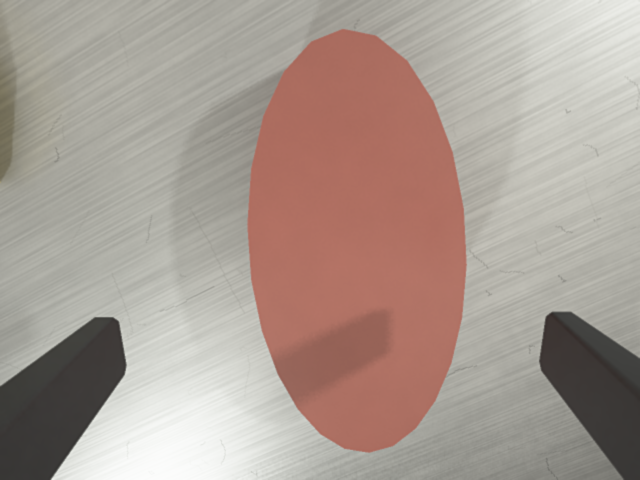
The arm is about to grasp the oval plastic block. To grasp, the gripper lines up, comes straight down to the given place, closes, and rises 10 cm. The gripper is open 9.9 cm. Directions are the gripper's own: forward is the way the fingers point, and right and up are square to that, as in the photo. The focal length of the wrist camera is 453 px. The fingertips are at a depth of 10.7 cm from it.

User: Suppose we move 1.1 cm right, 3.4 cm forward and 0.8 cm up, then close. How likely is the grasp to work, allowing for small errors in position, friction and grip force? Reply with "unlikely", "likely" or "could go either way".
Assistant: unlikely
